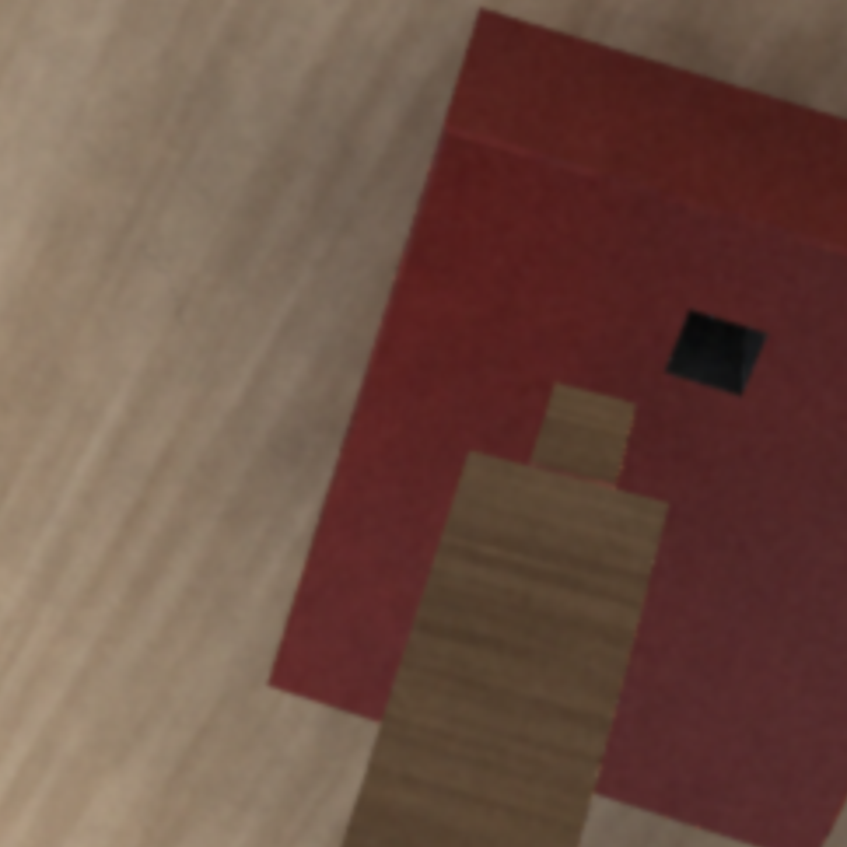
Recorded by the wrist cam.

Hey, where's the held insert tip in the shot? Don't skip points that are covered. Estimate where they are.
(588, 425)

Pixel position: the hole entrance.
(715, 353)

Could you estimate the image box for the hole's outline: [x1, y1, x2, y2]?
[664, 309, 767, 395]

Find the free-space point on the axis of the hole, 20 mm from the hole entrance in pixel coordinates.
(696, 586)

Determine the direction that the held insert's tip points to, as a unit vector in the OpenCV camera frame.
[0.28, -0.43, 0.86]

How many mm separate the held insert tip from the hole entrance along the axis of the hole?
18.2 mm

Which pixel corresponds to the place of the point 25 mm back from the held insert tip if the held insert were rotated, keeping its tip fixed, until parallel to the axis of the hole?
(528, 806)

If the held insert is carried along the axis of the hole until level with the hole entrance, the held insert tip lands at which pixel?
(619, 229)

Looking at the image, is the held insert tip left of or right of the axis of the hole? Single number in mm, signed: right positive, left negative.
-5.8

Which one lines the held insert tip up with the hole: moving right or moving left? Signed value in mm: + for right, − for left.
5.8

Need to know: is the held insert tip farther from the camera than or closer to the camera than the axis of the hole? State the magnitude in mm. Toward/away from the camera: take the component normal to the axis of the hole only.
closer, 6.9 mm

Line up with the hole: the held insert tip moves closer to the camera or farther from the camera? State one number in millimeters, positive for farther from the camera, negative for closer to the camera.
6.9

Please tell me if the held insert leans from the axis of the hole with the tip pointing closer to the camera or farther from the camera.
farther

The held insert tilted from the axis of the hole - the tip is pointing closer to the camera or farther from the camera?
farther

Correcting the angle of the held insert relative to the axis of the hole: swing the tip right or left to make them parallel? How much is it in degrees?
left, 4 degrees

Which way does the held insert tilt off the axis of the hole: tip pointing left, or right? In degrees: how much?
right, 4 degrees

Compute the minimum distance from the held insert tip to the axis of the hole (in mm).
9.0 mm
